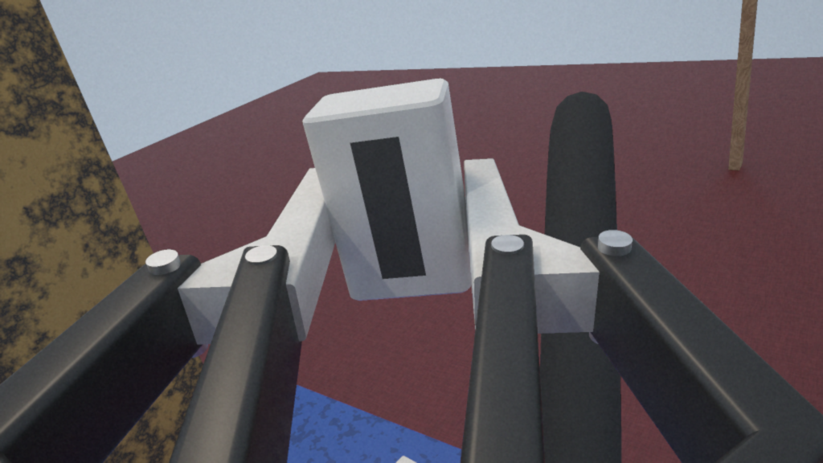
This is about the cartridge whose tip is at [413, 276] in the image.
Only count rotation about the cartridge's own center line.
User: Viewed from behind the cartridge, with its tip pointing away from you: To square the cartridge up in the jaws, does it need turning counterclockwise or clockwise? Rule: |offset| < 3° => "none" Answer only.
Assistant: Counterclockwise

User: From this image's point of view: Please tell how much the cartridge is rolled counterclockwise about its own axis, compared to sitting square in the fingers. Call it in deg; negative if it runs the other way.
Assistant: -5

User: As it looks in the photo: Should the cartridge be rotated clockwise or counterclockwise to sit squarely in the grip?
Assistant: Counterclockwise
